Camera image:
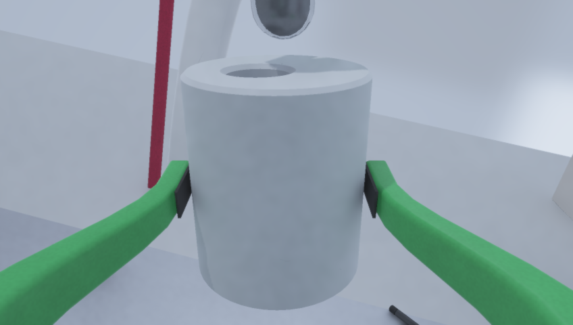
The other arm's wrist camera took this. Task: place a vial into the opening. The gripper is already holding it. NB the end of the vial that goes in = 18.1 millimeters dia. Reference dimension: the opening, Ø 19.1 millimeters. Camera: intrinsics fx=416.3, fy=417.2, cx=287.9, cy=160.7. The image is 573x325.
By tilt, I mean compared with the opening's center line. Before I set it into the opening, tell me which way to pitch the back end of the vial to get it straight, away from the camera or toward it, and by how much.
Toward the camera by 4°

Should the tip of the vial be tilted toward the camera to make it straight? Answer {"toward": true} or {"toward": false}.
{"toward": false}

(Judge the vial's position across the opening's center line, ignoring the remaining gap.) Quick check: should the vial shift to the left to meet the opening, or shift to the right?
It should shift to the left.

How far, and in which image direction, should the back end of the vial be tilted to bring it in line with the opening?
3° to the right
